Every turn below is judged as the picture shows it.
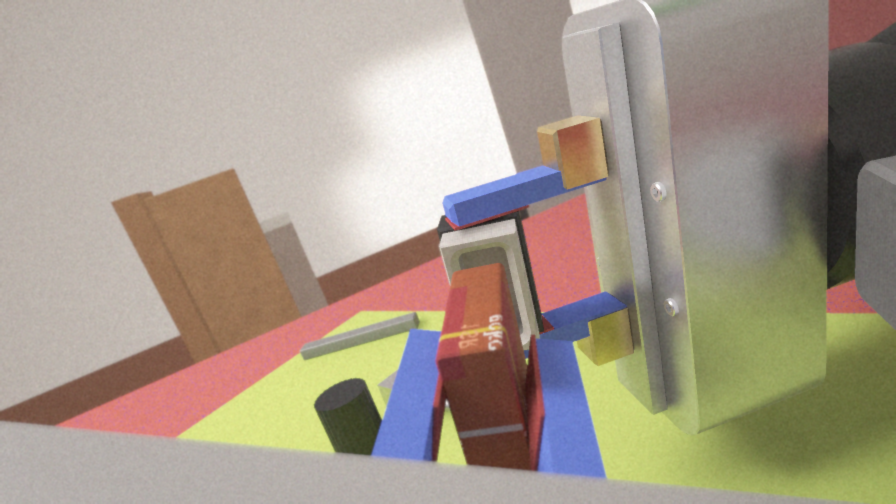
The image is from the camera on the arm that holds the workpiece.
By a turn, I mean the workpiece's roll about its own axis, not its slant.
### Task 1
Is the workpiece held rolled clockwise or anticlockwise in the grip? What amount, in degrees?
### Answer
16° anticlockwise
